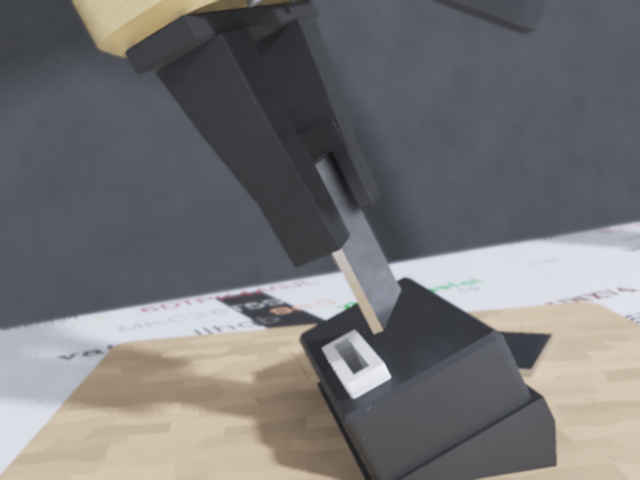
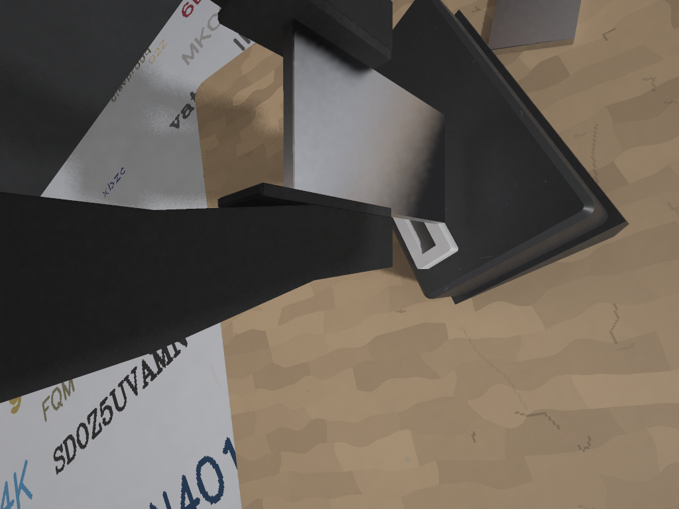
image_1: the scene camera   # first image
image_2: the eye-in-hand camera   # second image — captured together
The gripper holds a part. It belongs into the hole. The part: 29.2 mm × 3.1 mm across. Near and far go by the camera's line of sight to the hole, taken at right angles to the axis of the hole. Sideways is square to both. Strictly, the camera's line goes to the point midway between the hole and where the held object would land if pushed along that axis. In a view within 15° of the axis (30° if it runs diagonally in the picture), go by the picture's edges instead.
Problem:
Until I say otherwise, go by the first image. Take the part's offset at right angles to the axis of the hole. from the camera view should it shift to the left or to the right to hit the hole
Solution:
to the left

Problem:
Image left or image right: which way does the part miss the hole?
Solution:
Image right

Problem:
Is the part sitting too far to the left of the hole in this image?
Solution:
No

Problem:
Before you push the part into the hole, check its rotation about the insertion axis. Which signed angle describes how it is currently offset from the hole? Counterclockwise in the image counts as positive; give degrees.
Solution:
-29°

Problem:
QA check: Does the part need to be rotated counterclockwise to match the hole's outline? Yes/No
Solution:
Yes

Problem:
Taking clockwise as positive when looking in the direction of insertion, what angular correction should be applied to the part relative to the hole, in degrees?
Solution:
-29°

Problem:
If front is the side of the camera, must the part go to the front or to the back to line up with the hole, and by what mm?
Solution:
To the front, 1.0 mm.
